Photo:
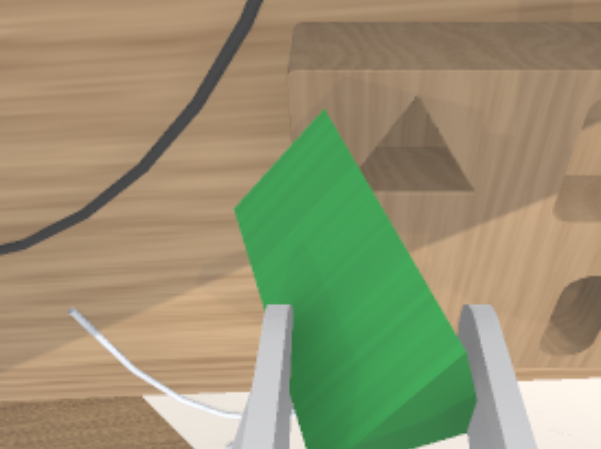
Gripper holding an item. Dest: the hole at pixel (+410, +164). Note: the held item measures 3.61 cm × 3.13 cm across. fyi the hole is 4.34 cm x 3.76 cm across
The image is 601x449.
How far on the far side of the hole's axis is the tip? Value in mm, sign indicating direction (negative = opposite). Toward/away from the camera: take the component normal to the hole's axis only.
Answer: -17
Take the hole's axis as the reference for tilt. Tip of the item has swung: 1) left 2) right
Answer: 1
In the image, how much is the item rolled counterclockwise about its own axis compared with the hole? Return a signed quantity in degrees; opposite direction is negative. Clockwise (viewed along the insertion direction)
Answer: -14.7
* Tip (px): (306, 174)
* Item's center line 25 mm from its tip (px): (339, 244)
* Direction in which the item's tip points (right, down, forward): [-0.35, -0.61, 0.71]
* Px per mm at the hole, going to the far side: 2.4
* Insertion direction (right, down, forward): [0.00, -0.65, 0.76]
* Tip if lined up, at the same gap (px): (417, 216)
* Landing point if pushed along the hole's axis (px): (310, 123)
